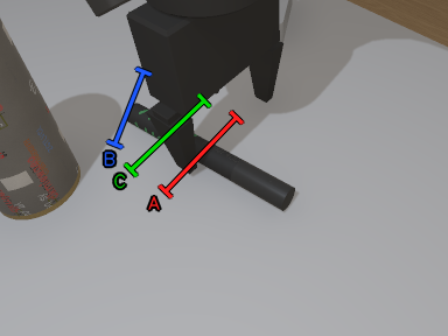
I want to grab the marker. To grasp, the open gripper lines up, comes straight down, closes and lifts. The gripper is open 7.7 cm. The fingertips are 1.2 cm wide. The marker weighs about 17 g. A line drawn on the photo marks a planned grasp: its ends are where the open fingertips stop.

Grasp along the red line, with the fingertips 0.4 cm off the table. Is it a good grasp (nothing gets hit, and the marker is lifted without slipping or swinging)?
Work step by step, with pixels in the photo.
Open fingertips: (165, 191) and (236, 117)
Way in: clear.
The fingers overlap it by 1.2 cm from their tips.
Width at the pads: 1.5 cm
Once gripped, the pads press on it head-on.
Weight: about 17 g
Center of mass: (204, 152), 0.3 cm horizontally from the middle of where it's gripped
The pads can hold that.
Answer: Yes.
